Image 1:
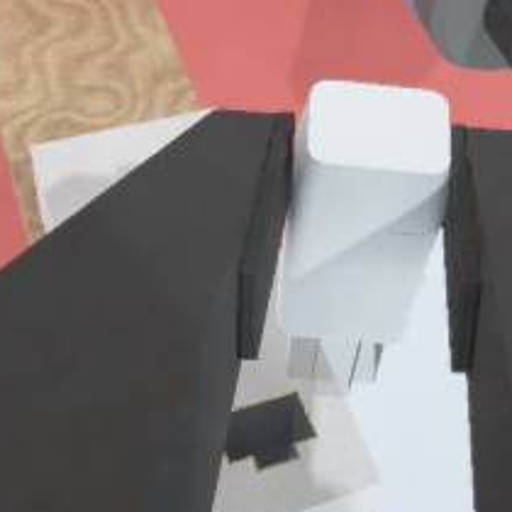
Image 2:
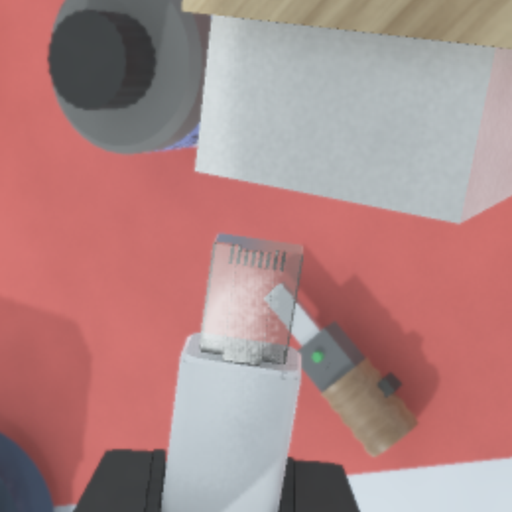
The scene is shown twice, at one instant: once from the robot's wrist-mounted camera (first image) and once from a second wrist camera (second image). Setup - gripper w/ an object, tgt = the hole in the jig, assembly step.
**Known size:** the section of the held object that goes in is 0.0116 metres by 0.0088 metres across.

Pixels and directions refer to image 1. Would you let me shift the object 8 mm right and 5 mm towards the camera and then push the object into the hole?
No. That move goes the wrong way. Roll the object 23.2° counterclockwise, as seen from its rear end. Move the object 8 mm left and 5 mm towards the camera. Then slide it straight in.
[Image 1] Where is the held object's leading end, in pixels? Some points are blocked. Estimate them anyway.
[330, 359]
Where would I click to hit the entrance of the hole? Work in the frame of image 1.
[263, 426]
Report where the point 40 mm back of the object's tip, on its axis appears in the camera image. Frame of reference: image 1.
[370, 171]
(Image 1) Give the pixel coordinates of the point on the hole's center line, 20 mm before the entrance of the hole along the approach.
[271, 348]
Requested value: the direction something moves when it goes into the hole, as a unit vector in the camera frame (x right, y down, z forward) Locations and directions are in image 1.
[-0.14, 0.63, 0.76]
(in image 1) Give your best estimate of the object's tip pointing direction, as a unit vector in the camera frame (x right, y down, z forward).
[-0.15, 0.61, 0.78]
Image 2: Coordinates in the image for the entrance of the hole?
[334, 179]
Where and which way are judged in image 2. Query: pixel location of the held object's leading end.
[259, 243]
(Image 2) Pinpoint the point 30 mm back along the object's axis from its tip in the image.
[227, 452]
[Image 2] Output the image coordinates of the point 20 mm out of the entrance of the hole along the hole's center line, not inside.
[309, 333]
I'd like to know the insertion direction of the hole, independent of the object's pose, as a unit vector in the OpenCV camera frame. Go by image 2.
[0.11, -0.94, -0.32]
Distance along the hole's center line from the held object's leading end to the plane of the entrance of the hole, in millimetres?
10 mm
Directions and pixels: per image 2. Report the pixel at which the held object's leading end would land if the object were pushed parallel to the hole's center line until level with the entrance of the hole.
[269, 165]
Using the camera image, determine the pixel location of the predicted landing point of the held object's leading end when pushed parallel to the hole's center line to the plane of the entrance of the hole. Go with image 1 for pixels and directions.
[323, 398]
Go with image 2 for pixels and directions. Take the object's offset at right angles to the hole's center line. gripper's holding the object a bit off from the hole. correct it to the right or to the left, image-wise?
to the right
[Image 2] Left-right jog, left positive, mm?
-8 mm
